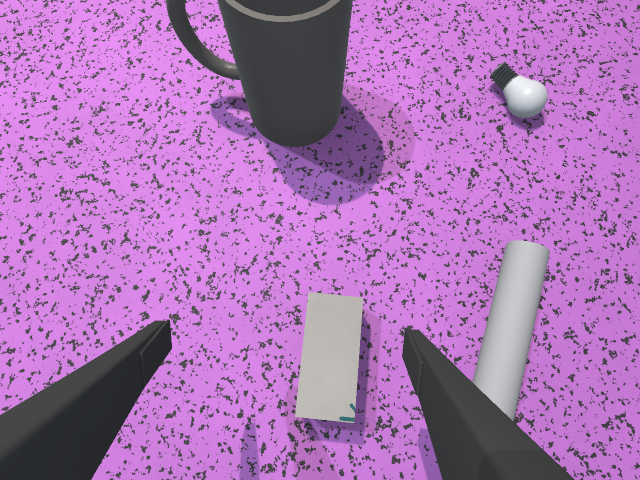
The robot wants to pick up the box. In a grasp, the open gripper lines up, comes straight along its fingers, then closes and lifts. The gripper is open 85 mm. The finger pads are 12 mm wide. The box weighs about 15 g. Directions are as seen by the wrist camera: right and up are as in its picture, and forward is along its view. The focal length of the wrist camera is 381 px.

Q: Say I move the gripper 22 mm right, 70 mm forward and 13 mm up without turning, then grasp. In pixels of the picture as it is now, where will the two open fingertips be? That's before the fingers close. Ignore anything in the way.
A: (260, 278) and (414, 283)

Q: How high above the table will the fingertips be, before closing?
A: 30 mm

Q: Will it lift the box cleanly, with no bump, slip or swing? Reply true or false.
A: false
